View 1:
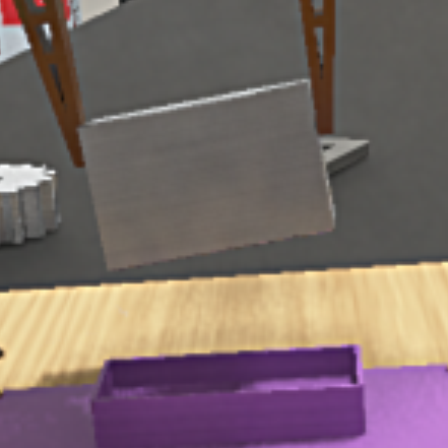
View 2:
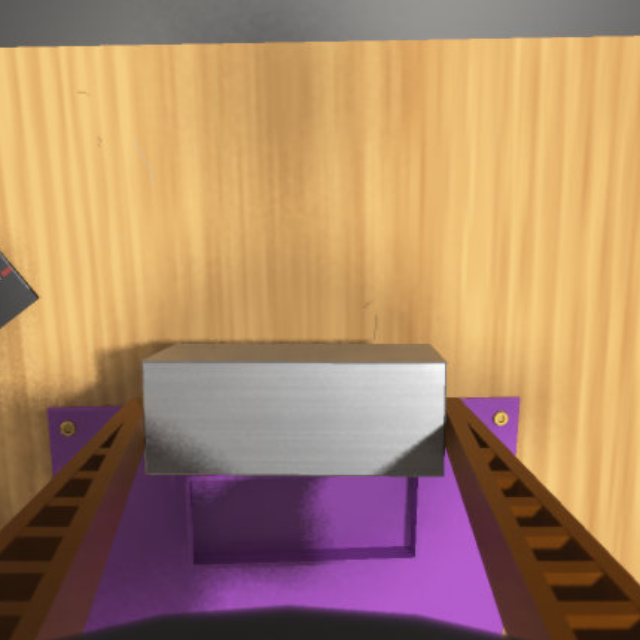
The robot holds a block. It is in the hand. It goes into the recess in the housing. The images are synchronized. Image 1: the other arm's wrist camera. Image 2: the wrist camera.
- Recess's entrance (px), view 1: x=229, y=371
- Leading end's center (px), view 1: x=224, y=244
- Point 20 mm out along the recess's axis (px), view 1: x=222, y=291
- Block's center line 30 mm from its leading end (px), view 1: x=201, y=131
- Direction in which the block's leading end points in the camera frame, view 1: [0.19, 0.97, 0.15]
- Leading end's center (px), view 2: x=302, y=391
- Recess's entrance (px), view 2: x=305, y=520
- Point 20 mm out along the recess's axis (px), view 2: x=311, y=553
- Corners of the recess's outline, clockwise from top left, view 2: x=189, y=481, x=418, y=474, x=415, y=557, x=193, y=565
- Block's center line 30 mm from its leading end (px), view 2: x=295, y=412
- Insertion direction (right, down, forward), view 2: [-0.07, -0.30, 0.95]
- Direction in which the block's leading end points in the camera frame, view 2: [0.05, -0.17, 0.98]
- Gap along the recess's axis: 19 mm
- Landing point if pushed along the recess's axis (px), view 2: x=297, y=370
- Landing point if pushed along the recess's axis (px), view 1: x=230, y=314
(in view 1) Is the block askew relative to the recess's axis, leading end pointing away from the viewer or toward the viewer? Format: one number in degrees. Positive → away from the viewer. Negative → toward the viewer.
-9
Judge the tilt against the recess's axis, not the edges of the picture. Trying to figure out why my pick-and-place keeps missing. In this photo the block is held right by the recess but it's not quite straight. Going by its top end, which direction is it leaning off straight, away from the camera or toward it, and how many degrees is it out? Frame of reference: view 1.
Away from the camera, 9°
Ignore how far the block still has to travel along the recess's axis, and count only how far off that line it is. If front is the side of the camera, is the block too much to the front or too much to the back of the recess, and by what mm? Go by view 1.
Too much to the back, 41 mm.
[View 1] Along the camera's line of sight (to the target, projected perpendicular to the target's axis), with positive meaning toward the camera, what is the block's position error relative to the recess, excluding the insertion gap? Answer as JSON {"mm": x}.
{"mm": -41}
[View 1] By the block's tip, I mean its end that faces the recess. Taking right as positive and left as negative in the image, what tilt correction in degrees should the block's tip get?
-6°
